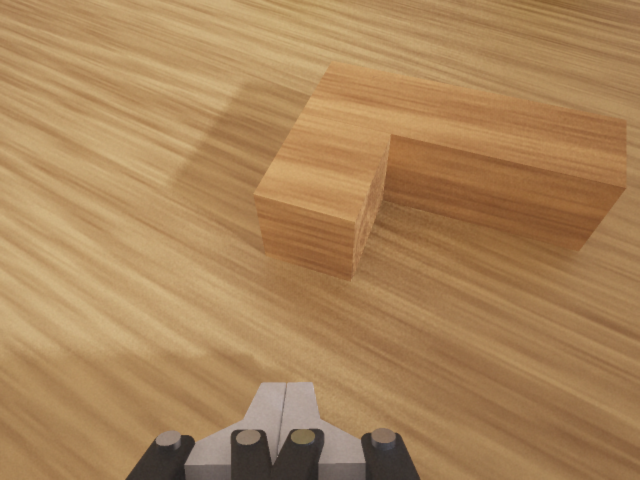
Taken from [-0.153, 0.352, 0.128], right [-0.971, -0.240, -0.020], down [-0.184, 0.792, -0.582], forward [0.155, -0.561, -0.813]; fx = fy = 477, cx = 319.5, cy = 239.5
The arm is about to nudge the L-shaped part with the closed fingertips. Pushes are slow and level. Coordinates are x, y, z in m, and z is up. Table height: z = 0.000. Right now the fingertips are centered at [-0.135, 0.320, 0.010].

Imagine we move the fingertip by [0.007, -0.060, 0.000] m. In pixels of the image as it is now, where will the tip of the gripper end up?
[319, 213]

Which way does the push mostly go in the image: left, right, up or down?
up

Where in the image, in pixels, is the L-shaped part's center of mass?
[418, 164]

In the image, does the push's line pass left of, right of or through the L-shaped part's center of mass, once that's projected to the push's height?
Left of it

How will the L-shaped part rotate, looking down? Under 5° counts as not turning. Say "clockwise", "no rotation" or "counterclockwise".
clockwise
